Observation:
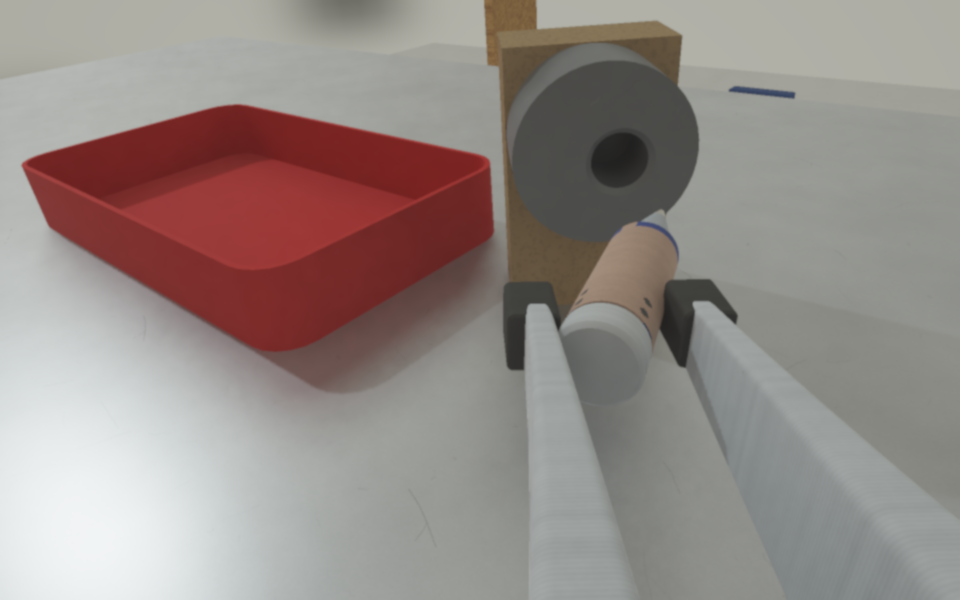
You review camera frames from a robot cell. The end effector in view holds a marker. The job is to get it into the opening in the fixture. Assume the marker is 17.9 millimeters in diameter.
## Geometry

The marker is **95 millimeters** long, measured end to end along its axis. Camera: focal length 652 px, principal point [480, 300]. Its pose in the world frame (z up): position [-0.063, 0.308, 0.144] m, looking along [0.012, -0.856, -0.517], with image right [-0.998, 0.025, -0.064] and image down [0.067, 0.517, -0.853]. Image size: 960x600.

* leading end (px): [661, 212]
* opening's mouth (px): [620, 162]
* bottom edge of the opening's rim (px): [617, 190]
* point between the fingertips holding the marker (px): [606, 306]
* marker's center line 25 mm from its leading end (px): [649, 239]
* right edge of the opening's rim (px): [649, 162]
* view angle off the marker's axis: 18.1°
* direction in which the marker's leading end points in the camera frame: [0.36, -0.41, 0.84]
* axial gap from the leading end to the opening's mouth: 18.6 mm
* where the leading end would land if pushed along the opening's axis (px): [646, 189]
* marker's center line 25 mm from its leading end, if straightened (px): [685, 249]

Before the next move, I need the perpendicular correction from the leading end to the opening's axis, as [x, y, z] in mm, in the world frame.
[8.8, 0.0, 9.8]

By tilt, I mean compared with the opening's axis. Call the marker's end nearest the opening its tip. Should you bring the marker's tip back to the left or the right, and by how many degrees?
The left, 22.4°

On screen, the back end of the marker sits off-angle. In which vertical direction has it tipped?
Up

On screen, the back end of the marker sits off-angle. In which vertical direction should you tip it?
Down

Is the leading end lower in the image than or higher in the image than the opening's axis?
lower

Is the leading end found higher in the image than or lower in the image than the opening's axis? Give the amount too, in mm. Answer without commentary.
9.2 mm lower

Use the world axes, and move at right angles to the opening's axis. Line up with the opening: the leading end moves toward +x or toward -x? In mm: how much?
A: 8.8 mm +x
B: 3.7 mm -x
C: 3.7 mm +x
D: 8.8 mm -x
A

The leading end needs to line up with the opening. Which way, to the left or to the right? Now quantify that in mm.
9.4 mm left
